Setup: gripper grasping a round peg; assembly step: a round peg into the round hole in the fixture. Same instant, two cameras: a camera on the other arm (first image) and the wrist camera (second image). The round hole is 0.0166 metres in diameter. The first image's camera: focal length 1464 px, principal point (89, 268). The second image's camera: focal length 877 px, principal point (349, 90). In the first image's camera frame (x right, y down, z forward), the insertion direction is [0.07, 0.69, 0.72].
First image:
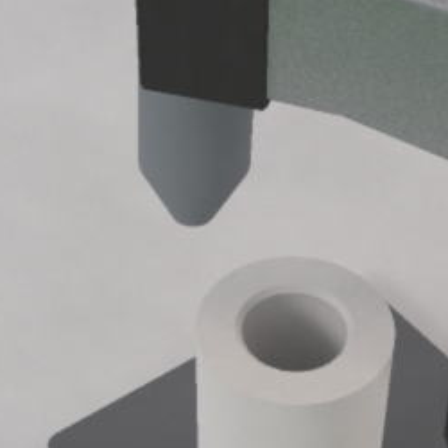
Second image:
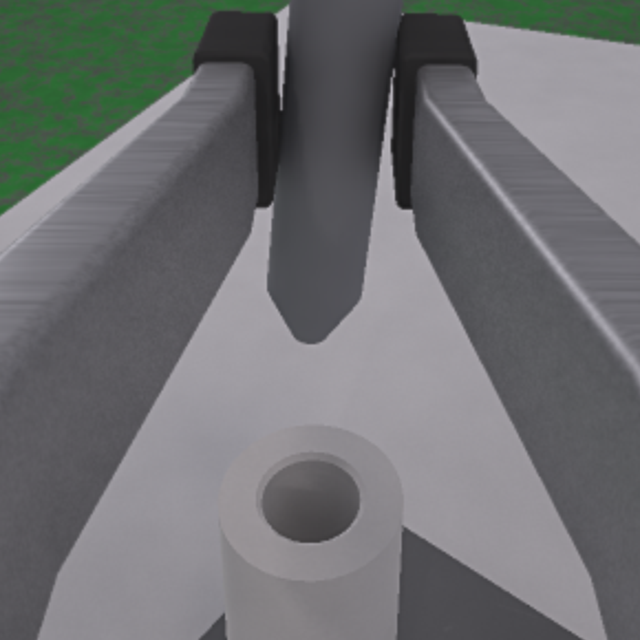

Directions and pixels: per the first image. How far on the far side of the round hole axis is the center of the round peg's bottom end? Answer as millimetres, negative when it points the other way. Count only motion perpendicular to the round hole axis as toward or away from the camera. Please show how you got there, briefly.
The first image: tip at (192, 213), round hole at (294, 327)
The second image: tip at (309, 331), round hole at (311, 495)
Let g be the gap along the axis, d the offset away from the first image's camera, and s the offset to the right in the first image
s ≈ -15.6 mm
In the first image it looks 16.1 mm out along the axis: 0.66 g + 0.75 d + 0.04 s = 16.1
In the second image it looks 0.0 mm across the axis (right is positive): 0.97 d + 0.23 s = 0.0
Solving: g = 21.1 mm, d = 3.7 mm
Answer: 3.7
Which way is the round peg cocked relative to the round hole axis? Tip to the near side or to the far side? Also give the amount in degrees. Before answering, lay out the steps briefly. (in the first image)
If it were straight, the round peg would be seen about 46° from end-on
It's seen about 51° from end-on
Its back end leans 51 - 46 = 5° to the far side, so its tip points to the near side
Answer: near side, 5 degrees
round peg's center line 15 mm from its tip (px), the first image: (194, 131)
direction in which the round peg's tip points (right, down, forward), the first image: [0.03, 0.75, 0.66]
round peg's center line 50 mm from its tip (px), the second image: (338, 70)
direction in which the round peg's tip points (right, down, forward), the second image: [-0.11, 0.90, 0.42]
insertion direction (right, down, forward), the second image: [-0.01, 0.91, 0.42]
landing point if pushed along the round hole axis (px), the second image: (310, 422)
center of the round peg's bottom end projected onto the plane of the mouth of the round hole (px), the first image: (195, 308)
